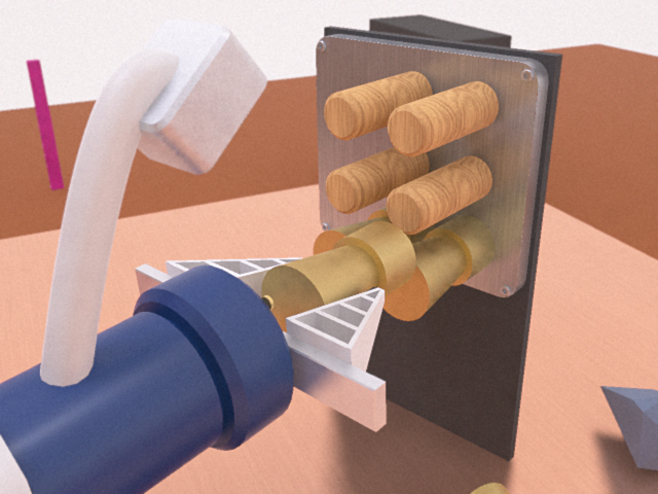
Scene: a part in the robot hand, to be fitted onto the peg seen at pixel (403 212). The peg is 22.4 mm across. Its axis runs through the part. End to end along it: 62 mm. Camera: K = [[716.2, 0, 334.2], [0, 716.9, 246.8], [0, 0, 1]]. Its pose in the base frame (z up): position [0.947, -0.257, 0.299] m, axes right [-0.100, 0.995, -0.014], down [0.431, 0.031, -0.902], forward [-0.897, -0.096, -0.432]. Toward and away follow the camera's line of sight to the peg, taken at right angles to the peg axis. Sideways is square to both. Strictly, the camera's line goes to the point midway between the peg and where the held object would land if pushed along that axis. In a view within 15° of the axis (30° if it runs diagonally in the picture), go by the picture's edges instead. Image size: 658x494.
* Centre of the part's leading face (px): (387, 253)
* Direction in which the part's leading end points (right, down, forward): [0.64, -0.33, 0.70]
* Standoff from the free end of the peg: 10.9 mm
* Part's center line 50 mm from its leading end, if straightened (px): (311, 296)
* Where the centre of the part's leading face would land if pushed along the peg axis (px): (402, 245)
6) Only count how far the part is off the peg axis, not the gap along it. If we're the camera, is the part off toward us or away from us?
away from us
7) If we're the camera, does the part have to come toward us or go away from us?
toward us
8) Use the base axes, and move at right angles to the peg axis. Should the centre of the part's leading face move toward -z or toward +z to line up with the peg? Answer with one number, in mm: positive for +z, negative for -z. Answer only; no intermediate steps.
16.5
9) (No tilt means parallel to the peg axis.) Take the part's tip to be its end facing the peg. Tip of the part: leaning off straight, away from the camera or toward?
Away
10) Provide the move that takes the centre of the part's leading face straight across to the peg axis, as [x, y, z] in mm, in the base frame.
[0.0, 0.0, 16.5]
